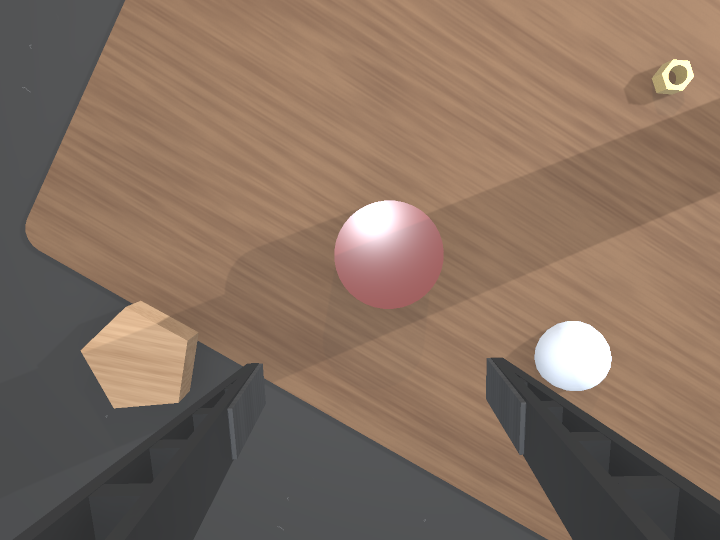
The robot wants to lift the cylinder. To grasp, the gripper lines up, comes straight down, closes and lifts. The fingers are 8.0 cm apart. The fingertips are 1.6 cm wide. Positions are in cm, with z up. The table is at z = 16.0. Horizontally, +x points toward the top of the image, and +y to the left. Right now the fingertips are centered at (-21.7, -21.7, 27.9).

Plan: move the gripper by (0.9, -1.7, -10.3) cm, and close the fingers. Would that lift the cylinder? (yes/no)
no

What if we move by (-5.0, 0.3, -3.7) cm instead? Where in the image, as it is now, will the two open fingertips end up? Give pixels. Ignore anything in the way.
(283, 445) and (451, 442)

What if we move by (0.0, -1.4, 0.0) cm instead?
(303, 384) and (525, 379)
